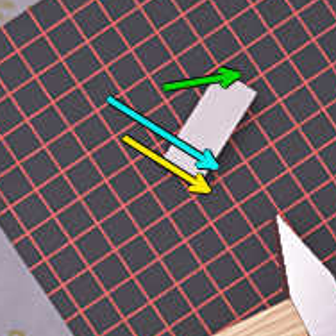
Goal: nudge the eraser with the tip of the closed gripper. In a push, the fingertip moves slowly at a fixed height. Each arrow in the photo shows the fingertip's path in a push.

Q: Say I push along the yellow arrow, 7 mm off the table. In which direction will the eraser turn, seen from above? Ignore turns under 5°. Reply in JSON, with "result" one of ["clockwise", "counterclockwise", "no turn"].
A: {"result": "counterclockwise"}
